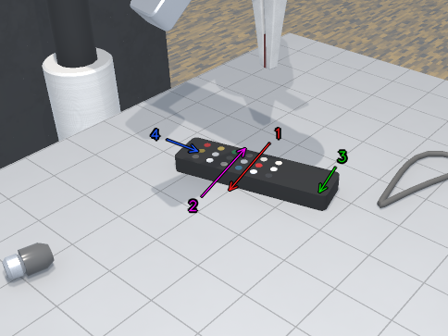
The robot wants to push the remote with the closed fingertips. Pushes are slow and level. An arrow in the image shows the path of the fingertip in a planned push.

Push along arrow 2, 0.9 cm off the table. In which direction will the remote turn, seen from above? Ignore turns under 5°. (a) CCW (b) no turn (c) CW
c
